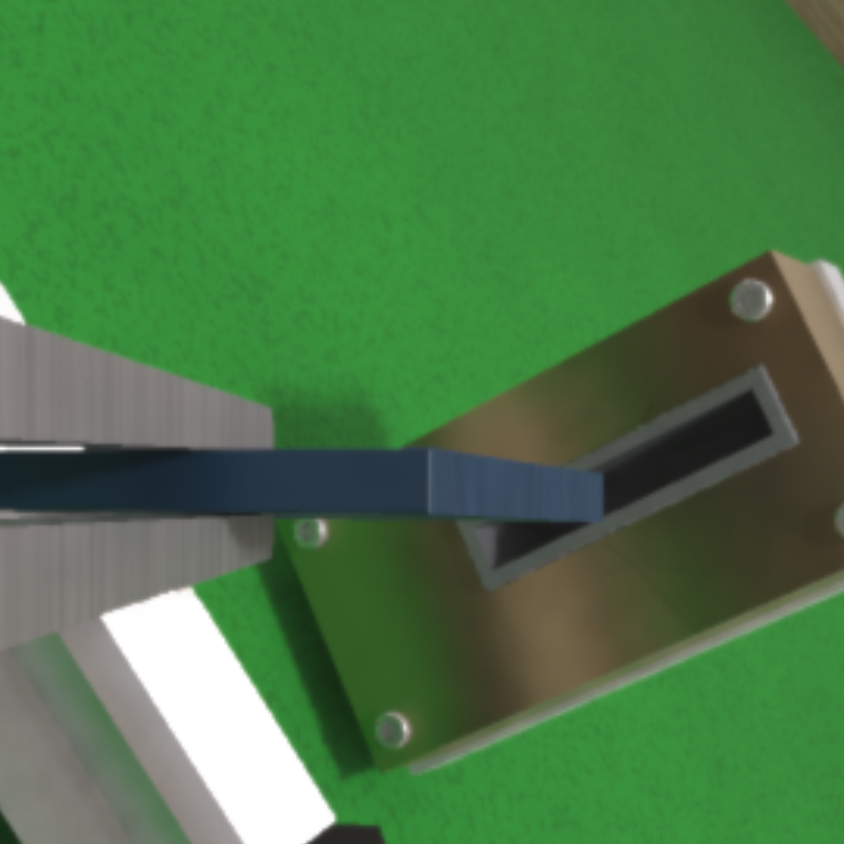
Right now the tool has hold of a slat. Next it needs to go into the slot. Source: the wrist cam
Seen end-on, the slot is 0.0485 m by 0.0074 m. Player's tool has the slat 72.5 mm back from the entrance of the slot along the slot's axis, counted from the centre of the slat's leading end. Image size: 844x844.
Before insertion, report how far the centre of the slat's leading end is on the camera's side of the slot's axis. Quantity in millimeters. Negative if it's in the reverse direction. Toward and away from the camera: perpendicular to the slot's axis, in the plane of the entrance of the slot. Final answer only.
-0.6

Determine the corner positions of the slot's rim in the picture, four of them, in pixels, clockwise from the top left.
(473,528), (752,388), (774,434), (492,571)

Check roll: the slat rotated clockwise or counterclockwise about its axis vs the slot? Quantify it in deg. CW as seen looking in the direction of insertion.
Clockwise, 25.3°

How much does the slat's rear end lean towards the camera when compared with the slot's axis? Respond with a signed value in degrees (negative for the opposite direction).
6.5

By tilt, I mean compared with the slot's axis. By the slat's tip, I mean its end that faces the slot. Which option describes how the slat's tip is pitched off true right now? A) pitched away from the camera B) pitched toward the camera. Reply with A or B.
A

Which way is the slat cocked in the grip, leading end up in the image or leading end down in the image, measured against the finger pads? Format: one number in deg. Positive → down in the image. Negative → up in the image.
1.7

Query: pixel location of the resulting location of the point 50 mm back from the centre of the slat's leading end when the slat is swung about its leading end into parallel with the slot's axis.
(175,500)

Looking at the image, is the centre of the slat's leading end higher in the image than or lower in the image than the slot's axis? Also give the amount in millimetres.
Lower, 1.6 mm

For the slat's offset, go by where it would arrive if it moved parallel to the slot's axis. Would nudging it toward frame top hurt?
No

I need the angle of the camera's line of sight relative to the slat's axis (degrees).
19.0°

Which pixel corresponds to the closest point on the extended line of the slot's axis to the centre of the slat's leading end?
(410,483)

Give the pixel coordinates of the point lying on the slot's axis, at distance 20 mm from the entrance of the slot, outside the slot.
(570,483)

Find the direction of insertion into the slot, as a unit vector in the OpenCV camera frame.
[0.49, 0.00, 0.87]

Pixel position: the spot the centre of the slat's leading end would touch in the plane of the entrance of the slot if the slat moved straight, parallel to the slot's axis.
(614,494)

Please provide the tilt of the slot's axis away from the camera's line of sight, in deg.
19.0°

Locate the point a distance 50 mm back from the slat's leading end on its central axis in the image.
(229,484)

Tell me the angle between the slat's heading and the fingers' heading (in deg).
6.7°

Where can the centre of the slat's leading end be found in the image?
(406,497)

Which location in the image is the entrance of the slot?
(617,483)

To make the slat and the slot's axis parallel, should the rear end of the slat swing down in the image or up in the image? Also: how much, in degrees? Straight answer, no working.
Down, 1.7°

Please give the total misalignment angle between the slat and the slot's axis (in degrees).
6.7°
